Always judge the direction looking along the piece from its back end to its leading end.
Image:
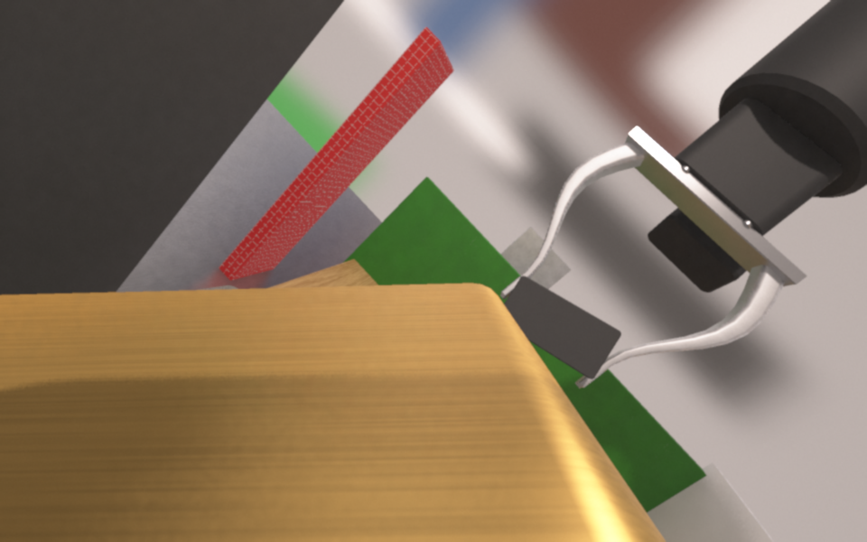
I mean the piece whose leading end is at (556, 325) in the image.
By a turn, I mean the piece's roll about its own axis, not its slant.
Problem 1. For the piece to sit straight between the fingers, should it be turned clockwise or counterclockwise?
counterclockwise
